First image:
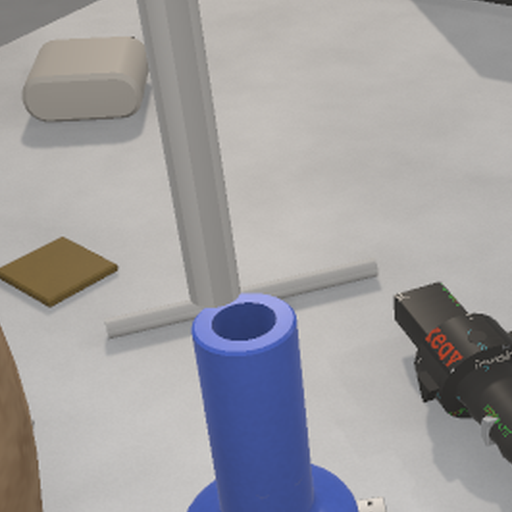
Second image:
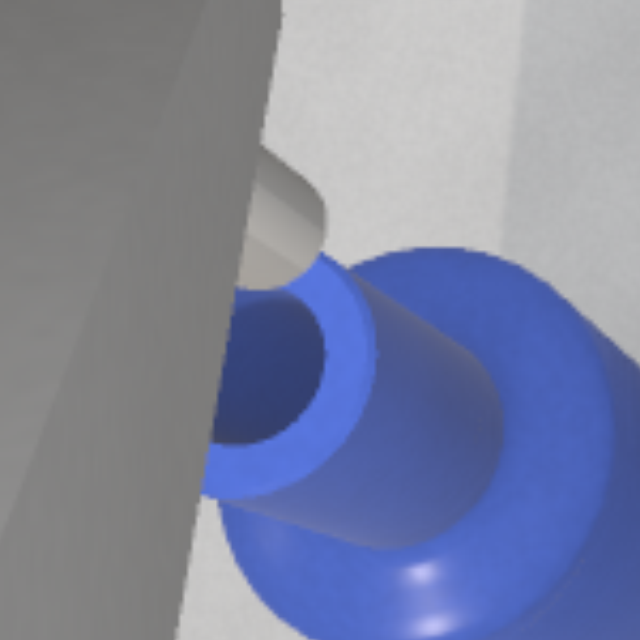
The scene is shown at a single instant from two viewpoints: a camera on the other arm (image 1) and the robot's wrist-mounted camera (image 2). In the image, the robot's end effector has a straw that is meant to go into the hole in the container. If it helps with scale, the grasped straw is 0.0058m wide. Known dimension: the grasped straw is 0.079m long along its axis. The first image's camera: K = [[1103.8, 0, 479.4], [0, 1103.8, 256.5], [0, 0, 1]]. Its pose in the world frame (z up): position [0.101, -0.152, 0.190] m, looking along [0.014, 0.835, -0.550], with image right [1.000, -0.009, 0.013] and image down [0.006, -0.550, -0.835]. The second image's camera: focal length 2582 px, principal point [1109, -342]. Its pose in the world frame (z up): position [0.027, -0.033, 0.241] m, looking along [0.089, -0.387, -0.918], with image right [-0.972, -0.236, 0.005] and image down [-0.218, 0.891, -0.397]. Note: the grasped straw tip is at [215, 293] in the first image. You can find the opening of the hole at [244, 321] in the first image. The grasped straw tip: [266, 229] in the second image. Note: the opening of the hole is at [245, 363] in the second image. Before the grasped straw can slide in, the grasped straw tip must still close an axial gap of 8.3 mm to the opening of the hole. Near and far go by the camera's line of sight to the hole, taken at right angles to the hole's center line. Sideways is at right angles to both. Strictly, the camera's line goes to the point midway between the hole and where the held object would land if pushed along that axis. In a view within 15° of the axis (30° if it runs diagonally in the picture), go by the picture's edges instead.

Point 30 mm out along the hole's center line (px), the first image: [215, 100]
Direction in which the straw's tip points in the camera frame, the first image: [0.00, 0.83, 0.55]
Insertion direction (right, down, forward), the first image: [-0.01, 0.83, 0.55]
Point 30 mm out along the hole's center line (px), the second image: [17, 253]
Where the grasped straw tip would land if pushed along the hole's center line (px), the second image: [314, 260]
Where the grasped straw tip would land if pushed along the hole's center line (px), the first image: [223, 349]
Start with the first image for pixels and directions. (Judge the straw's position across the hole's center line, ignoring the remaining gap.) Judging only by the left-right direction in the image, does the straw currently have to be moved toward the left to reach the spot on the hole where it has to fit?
No
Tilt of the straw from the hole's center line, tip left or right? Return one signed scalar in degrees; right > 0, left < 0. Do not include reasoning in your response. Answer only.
1
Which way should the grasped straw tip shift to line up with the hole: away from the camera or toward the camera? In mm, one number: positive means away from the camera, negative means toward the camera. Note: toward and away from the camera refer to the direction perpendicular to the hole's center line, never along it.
5
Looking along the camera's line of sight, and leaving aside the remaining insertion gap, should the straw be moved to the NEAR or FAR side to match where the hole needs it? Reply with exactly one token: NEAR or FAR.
FAR
